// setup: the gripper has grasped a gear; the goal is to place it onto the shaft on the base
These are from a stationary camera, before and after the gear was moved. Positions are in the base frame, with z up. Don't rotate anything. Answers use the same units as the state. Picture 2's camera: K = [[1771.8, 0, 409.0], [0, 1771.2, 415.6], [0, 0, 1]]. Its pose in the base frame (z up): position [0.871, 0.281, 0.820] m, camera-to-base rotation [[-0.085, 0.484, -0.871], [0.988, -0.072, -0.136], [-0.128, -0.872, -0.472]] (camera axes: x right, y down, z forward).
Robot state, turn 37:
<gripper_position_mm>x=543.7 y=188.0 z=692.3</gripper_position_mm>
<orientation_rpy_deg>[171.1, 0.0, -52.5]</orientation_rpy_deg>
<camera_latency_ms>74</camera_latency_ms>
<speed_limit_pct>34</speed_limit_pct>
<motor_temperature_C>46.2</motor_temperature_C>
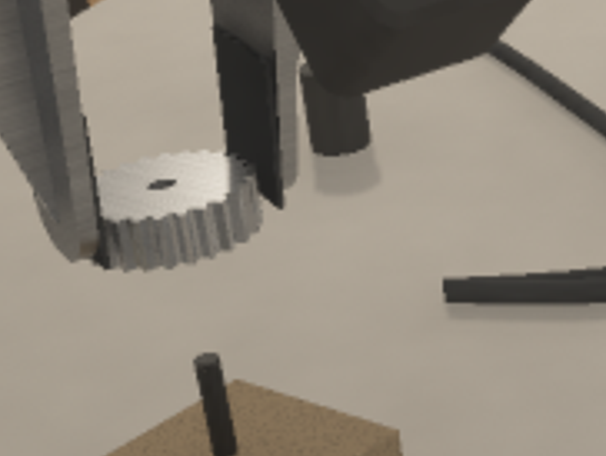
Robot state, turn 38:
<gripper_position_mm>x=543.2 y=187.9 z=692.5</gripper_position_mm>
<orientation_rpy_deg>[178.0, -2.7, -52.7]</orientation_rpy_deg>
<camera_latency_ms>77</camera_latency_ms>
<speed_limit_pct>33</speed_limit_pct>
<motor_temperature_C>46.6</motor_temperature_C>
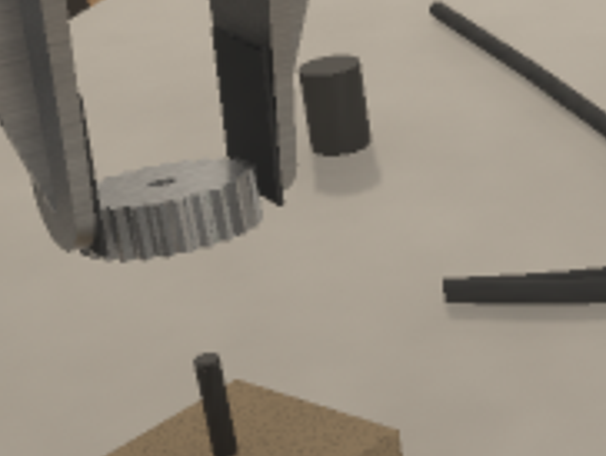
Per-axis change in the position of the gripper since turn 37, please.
x=-0.5 y=-0.1 z=0.2
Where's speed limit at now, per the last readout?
33%
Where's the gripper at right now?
x=543.2 y=187.9 z=692.5
